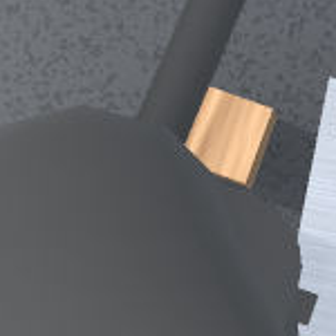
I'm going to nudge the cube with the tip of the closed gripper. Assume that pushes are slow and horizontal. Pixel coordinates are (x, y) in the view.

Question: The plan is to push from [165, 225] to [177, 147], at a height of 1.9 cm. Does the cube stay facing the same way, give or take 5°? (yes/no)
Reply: no
